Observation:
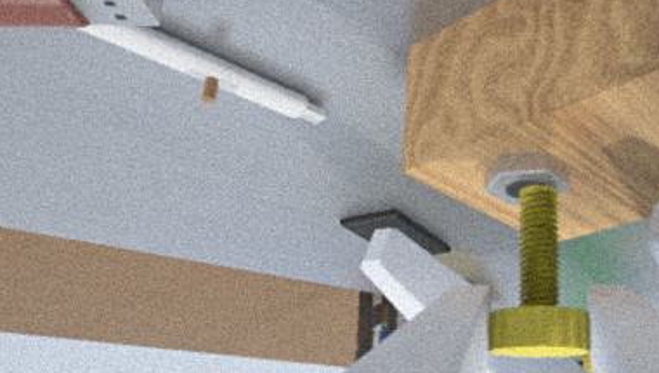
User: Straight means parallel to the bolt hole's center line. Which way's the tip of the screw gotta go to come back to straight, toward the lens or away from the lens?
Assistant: Away
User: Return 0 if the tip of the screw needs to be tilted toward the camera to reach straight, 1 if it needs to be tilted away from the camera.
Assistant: 1
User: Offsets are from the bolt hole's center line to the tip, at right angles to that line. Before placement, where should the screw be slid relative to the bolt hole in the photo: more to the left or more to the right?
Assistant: It should be slid more to the left.
